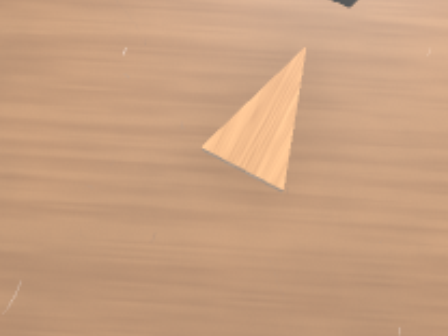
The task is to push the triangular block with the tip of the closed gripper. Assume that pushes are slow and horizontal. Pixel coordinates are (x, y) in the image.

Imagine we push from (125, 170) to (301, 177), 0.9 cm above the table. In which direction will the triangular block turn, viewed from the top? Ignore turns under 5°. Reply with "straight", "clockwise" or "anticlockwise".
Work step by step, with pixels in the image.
In the image, it goes mostly right.
The center of mass is at (263, 129).
The push's line passes below the center of mass.
Pushing right, below the center of mass, turns it counterclockwise.
Answer: anticlockwise
